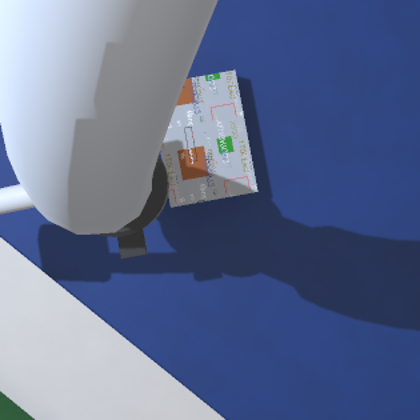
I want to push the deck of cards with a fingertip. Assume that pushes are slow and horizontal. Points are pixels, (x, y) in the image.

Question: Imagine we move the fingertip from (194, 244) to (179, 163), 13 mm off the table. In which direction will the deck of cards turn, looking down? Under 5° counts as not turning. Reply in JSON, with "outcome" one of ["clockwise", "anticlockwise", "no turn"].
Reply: {"outcome": "clockwise"}
